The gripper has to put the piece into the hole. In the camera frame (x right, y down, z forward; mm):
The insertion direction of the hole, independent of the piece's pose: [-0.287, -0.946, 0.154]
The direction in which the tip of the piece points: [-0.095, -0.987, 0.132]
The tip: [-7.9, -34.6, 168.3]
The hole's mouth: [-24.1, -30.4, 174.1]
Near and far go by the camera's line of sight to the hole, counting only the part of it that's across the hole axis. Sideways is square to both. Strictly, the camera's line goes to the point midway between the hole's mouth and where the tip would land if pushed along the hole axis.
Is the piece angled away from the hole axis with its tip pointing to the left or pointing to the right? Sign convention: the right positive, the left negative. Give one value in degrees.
11

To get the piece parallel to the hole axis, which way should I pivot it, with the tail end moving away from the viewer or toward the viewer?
Toward

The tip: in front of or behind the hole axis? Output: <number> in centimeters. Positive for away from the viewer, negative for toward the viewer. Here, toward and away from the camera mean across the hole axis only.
-0.62

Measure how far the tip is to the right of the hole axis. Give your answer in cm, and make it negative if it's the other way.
1.66
